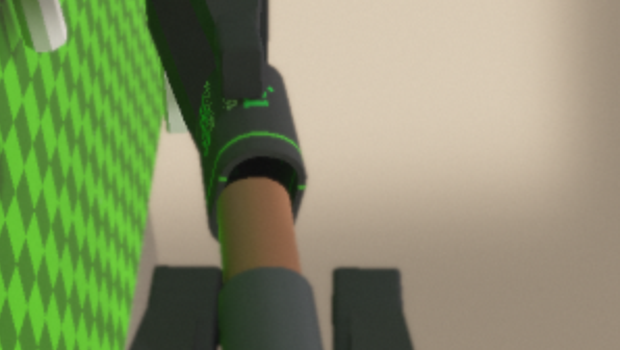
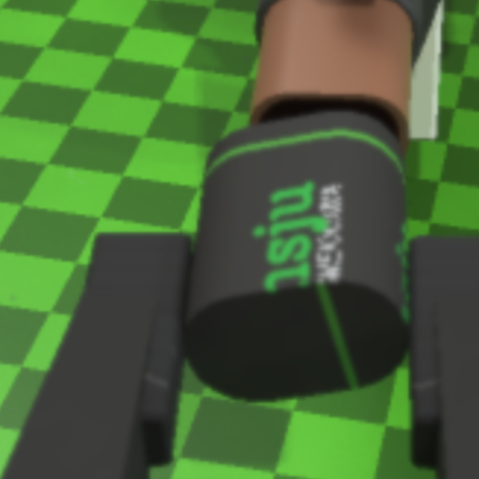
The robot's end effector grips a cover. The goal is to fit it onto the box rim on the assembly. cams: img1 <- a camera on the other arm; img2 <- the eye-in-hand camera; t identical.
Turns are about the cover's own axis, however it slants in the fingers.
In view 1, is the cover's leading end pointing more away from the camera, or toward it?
Toward

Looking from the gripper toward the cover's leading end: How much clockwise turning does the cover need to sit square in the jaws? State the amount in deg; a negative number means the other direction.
13

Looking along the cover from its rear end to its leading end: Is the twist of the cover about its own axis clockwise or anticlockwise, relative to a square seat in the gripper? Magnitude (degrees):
13° anticlockwise

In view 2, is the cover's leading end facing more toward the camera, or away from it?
Away
